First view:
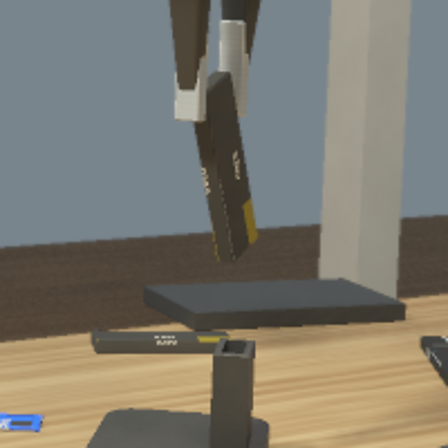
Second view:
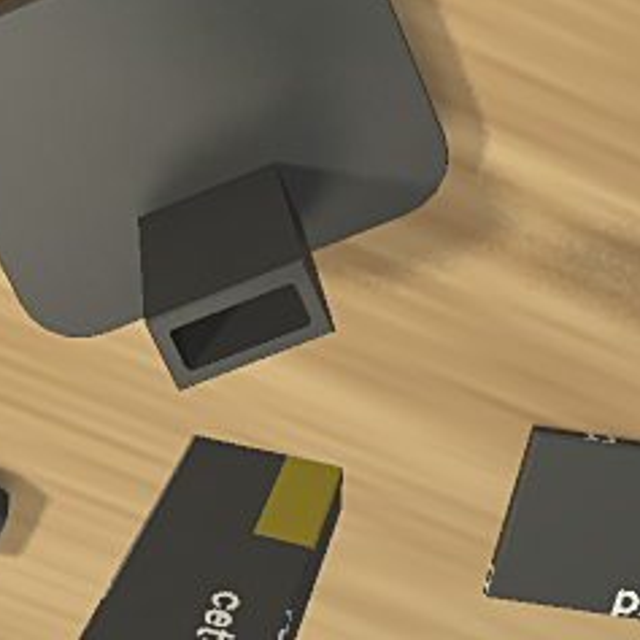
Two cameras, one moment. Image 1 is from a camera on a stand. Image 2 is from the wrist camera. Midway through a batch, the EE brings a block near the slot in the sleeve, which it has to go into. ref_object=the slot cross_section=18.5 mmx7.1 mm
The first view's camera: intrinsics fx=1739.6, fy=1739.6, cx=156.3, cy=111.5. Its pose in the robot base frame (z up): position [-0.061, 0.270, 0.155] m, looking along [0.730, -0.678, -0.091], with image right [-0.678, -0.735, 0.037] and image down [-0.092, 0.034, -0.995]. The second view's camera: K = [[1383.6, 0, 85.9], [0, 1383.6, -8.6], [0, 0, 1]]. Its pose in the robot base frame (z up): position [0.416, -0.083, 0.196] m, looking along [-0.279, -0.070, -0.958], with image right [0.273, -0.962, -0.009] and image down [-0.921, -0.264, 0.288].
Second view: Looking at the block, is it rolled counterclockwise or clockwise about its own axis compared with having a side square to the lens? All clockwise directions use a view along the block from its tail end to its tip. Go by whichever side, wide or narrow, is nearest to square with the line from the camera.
Counterclockwise
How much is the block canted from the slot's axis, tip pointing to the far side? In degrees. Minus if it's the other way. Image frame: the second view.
5
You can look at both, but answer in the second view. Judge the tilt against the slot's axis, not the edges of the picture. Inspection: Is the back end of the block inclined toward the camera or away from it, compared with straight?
The back end is inclined 5° toward the camera.
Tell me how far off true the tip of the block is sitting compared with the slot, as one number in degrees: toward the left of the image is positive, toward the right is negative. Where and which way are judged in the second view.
-21°
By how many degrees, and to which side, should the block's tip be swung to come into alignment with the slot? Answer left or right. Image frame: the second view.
21 degrees, left
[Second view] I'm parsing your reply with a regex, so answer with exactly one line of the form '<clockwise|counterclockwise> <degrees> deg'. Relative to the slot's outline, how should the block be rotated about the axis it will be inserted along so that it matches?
counterclockwise 24 deg
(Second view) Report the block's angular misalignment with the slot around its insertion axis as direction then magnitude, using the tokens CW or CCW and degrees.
CW 24
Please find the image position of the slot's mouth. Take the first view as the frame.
[234, 346]
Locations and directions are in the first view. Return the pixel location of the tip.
[238, 250]
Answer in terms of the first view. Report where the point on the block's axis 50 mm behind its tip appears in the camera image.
[214, 109]
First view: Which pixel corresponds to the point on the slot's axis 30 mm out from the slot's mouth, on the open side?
[238, 255]
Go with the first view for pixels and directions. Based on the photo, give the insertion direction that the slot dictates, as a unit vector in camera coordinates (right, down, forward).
[-0.04, 1.00, 0.09]
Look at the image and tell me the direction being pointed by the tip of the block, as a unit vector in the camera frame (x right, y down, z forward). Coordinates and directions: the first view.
[0.17, 0.91, 0.39]
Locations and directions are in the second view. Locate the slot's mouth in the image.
[240, 327]
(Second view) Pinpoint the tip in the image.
[266, 470]
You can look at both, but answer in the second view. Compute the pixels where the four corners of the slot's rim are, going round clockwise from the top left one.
[167, 331], [293, 281], [313, 324], [187, 372]
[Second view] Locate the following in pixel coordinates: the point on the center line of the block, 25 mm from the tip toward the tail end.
[201, 613]
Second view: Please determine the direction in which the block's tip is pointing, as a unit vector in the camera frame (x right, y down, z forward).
[0.37, -0.25, 0.89]
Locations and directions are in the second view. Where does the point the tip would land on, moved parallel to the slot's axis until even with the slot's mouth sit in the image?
[239, 326]
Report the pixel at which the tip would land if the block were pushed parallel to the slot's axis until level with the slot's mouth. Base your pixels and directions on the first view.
[234, 346]
